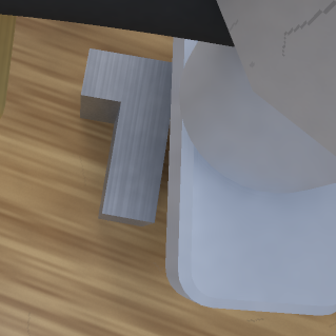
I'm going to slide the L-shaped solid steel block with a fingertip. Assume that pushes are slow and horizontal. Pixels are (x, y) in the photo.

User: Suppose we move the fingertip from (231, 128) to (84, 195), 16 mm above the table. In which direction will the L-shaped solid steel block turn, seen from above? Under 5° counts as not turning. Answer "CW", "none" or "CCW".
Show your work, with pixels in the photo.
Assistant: In the photo, it goes mostly left.
The center of mass is at (129, 133).
The push's line passes below the center of mass.
Pushing left, below the center of mass, turns it clockwise.
Answer: CW
